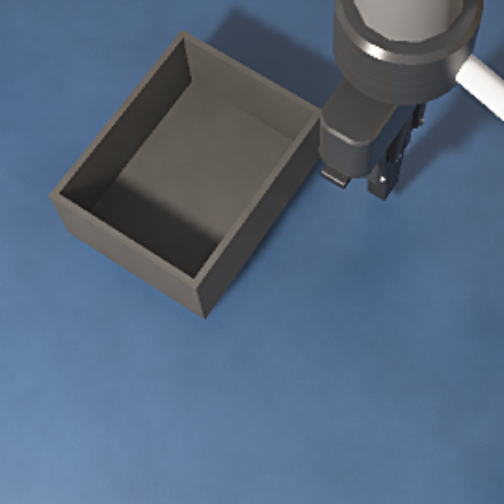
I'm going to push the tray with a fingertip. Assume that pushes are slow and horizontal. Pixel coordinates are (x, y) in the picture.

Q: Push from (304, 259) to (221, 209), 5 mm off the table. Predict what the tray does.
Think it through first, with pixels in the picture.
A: In the picture, it goes mostly left.
The center of mass is at (194, 177). Projected to the push's height, it's at (196, 189).
The push's line passes through the center of mass.
Pushing left, through the center of mass, slides it with almost no turn.
Answer: It slides along with almost no turn.
